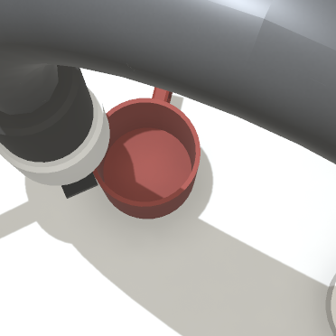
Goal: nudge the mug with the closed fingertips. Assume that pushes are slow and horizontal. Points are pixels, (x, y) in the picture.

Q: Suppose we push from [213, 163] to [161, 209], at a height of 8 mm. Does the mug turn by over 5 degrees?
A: Yes.
